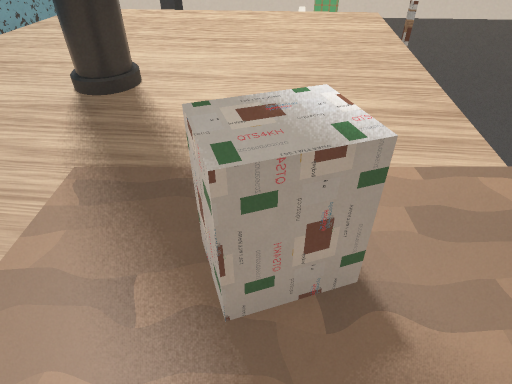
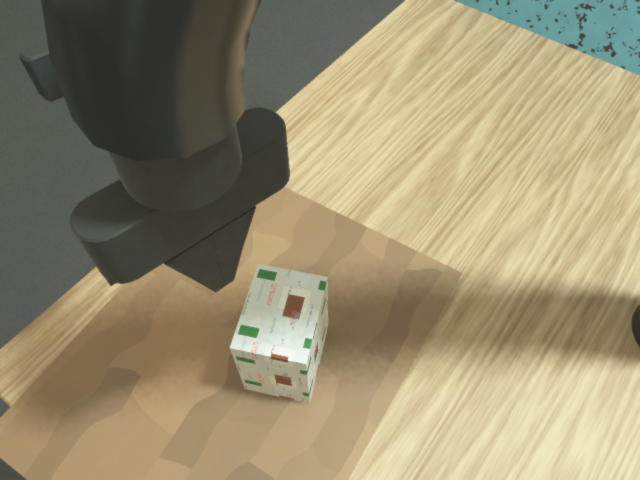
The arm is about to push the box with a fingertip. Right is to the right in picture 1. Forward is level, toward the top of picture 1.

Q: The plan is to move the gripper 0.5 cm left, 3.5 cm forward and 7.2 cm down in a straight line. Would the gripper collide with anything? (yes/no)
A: no
